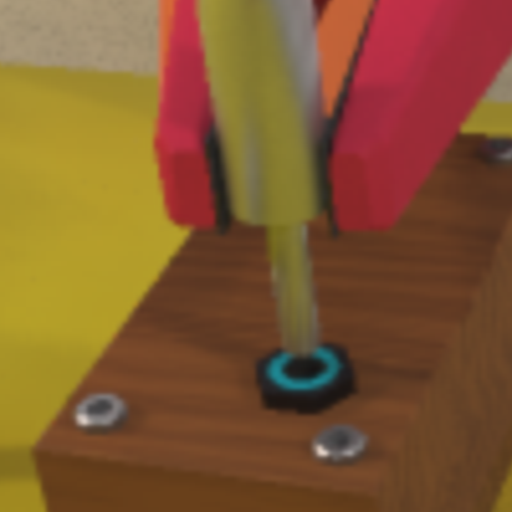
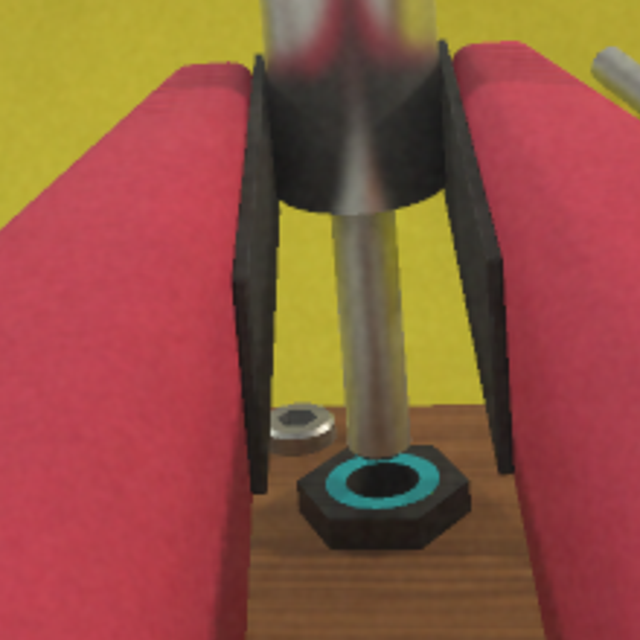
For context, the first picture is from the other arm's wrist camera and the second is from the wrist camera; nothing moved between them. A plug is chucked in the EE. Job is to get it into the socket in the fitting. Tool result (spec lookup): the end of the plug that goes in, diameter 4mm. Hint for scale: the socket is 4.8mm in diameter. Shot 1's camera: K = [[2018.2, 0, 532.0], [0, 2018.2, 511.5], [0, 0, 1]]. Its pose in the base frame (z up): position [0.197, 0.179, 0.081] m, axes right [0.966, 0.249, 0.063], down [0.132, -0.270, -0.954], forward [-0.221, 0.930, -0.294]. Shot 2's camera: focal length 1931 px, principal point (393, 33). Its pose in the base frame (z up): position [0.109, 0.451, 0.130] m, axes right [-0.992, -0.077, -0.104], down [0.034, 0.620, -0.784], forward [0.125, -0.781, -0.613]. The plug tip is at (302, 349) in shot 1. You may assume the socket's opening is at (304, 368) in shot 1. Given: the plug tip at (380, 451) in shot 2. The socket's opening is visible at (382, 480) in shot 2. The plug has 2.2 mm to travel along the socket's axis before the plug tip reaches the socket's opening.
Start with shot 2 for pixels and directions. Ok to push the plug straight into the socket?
Yes. It's lined up and straight, so guide it straight in.
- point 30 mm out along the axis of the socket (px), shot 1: (269, 108)
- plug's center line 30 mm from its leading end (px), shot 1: (266, 86)
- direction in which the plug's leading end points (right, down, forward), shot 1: [0.04, 0.77, 0.63]
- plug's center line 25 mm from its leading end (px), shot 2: (352, 75)
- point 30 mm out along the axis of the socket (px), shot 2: (349, 29)
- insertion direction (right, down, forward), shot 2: [0.07, 0.96, 0.26]
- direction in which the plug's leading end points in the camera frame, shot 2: [0.06, 0.96, 0.26]
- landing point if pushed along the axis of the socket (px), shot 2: (382, 482)
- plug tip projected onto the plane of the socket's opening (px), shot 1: (304, 367)
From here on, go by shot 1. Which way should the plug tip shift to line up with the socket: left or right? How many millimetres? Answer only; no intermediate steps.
left, 0.1 mm
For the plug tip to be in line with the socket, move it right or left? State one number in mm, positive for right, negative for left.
-0.1
